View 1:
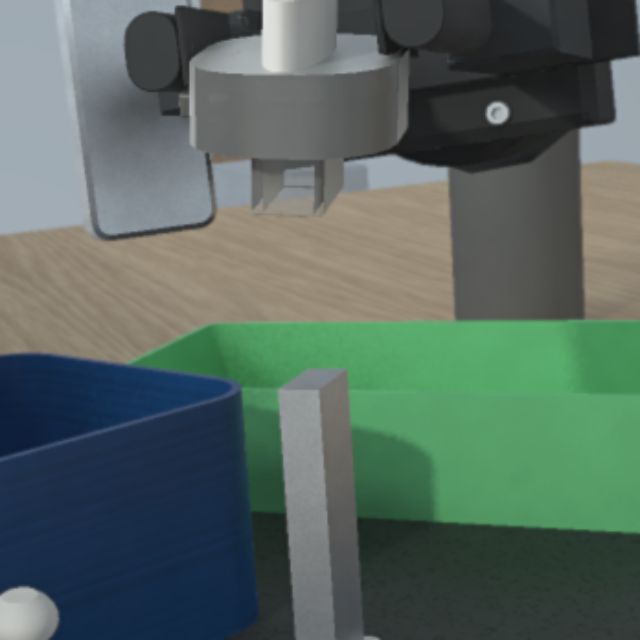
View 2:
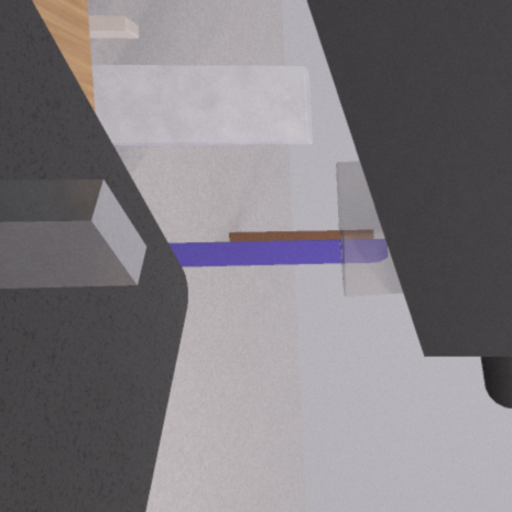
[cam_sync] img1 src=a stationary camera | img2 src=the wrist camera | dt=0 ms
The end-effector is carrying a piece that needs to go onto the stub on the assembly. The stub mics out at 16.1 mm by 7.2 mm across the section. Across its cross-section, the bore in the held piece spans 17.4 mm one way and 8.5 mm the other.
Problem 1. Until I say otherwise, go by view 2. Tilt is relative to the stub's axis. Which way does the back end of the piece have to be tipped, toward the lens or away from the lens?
Toward the lens

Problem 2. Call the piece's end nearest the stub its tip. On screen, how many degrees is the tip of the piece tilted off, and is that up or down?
2°, down
